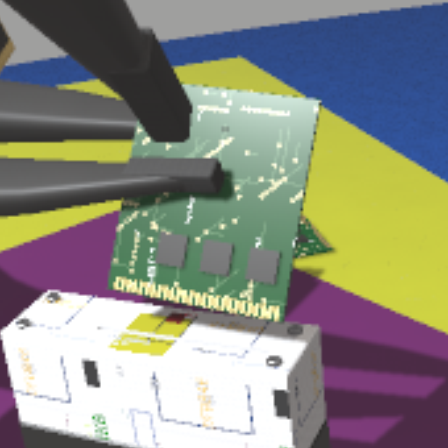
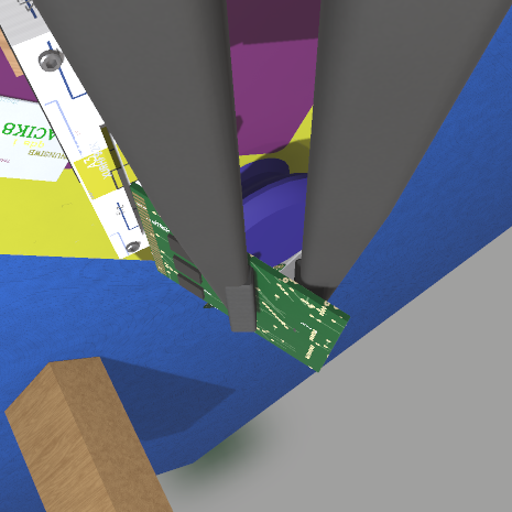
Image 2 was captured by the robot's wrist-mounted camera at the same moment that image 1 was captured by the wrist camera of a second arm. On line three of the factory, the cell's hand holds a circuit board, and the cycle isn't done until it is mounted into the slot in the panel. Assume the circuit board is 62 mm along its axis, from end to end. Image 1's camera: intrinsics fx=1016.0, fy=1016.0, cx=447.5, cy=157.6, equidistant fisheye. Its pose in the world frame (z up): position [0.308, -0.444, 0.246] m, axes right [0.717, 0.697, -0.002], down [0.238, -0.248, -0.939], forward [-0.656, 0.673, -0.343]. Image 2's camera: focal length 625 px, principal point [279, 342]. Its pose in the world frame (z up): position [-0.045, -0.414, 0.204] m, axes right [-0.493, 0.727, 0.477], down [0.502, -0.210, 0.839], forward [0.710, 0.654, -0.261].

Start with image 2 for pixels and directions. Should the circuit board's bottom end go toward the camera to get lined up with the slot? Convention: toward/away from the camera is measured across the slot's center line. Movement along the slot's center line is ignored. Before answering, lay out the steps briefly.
Image 2: leading end at [146, 232], slot at [127, 187]
Image 1: leading end at [192, 305], slot at [180, 339]
Let g be the gap along the axis, d the offset away from image 2's camera, and s the offset to the right in image 2
s ≈ -1.2 mm
In image 2 it looks 13.4 mm out along the axis: 0.83 g + 0.55 d = 13.4
In image 1 it looks 4.6 mm across the axis (right is positive): 0.91 d + 0.42 s = 4.6
Solving: g = 12.4 mm, d = 5.6 mm
Final answer: yes
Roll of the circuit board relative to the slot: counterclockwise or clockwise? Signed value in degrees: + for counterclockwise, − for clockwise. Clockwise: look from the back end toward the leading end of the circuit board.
0
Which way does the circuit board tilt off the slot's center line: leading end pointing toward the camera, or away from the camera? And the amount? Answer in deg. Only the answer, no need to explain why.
toward, 6 degrees
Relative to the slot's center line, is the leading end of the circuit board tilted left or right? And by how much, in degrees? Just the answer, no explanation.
left, 29 degrees
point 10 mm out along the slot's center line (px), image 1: [176, 309]
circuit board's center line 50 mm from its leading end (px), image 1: [222, 131]
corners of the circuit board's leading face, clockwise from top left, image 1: [109, 289], [111, 289], [281, 322], [279, 322]
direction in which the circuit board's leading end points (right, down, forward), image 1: [-0.15, 0.98, -0.14]
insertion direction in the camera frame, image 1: [0.00, 0.94, 0.34]
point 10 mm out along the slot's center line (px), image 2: [142, 214]
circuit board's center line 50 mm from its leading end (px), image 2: [294, 325]
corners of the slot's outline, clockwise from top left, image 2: [99, 126], [107, 122], [148, 231], [142, 234]
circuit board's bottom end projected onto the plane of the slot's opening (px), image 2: [129, 198]
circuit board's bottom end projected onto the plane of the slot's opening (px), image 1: [197, 343]
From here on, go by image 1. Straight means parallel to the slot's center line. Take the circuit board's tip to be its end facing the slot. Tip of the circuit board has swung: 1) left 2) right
1
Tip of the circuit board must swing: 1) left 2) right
2
